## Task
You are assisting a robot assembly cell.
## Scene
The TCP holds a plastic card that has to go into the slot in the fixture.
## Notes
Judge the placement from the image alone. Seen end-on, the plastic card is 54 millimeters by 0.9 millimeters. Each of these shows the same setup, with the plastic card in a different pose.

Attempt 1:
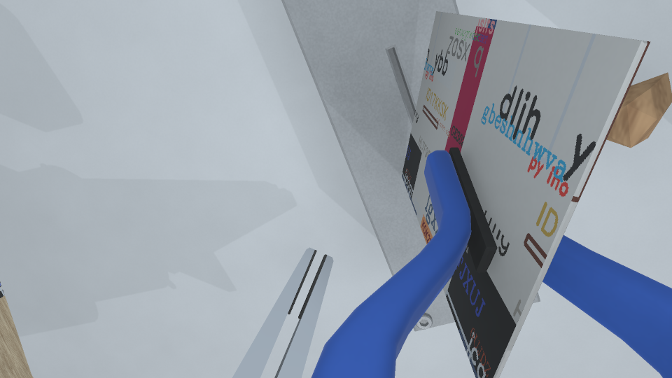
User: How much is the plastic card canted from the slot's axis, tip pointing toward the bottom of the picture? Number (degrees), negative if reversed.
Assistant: -7

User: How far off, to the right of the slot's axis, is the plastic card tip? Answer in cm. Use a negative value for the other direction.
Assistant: -0.1

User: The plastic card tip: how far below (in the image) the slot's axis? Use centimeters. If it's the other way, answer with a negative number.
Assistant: -0.9

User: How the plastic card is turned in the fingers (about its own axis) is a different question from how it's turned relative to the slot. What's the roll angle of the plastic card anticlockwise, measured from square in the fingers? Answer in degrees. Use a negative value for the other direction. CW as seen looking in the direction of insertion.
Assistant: -7

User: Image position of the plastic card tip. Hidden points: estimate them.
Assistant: (418, 101)

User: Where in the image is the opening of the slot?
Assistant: (417, 127)

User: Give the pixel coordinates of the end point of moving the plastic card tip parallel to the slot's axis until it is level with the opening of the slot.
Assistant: (417, 100)

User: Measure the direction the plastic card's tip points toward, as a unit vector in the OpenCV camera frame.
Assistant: [0.00, -0.45, 0.89]

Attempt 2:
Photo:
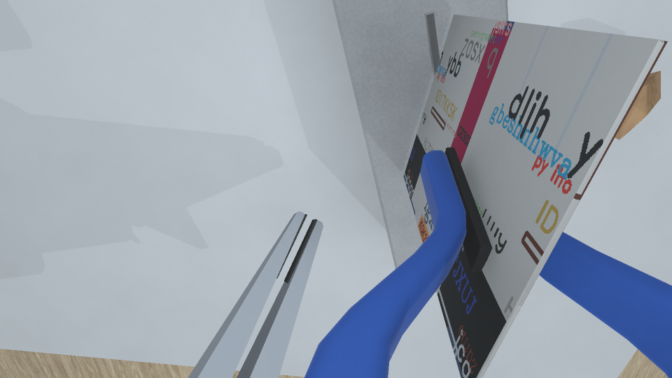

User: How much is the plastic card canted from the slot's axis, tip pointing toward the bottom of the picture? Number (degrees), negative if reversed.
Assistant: 1

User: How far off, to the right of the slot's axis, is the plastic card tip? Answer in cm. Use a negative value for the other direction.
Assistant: -0.5

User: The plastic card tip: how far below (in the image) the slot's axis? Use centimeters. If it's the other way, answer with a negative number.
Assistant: 0.0

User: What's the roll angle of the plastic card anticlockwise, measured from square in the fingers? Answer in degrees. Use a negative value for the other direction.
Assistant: -12

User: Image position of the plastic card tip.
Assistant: (427, 103)

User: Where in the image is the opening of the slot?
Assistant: (442, 102)

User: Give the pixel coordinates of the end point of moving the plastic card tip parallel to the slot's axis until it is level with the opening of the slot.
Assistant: (426, 102)

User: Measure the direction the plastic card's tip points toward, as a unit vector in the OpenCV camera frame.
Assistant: [0.04, -0.44, 0.90]

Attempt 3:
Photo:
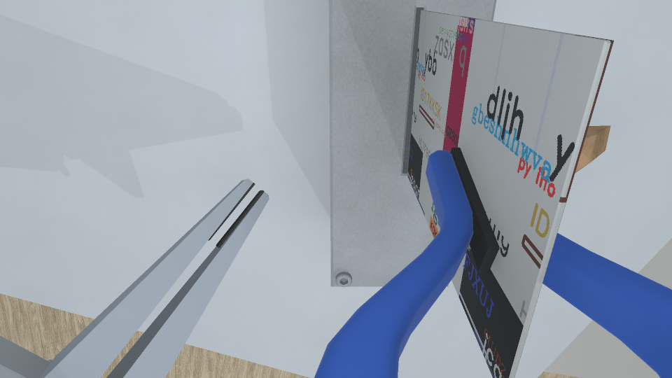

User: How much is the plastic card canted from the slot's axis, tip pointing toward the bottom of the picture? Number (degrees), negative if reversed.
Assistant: 0

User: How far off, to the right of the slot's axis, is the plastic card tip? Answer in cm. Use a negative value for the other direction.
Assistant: 0.0

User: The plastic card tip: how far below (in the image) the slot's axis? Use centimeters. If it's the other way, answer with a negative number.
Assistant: 0.0

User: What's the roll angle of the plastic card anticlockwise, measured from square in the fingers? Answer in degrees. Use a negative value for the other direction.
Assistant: 1

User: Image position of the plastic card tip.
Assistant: (414, 100)

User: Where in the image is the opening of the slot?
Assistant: (412, 98)

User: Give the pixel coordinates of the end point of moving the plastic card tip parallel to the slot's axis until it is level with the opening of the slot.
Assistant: (413, 98)

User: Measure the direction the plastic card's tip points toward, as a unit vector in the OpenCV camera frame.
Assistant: [-0.01, -0.45, 0.89]

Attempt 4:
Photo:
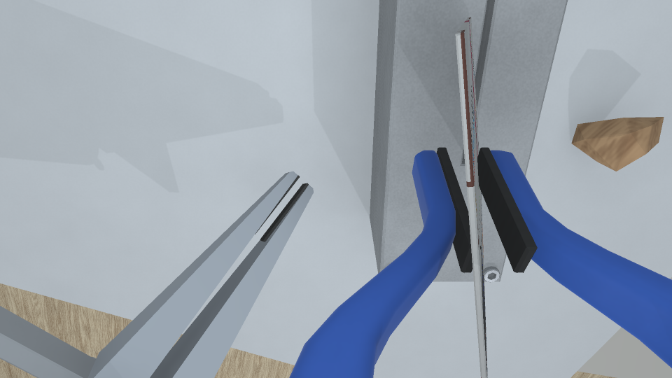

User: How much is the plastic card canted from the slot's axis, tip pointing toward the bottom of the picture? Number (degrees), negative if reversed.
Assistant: 1

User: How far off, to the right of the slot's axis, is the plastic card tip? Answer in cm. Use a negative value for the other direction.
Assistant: -0.1

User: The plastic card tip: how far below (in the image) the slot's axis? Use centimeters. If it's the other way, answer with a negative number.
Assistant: 0.6

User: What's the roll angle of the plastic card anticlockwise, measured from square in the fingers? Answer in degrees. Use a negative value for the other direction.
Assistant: 12

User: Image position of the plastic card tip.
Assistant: (475, 106)

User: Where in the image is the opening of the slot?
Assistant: (478, 85)

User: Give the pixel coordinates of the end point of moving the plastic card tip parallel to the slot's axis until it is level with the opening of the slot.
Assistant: (472, 104)

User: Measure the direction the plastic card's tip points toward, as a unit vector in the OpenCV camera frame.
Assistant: [0.31, -0.40, 0.86]
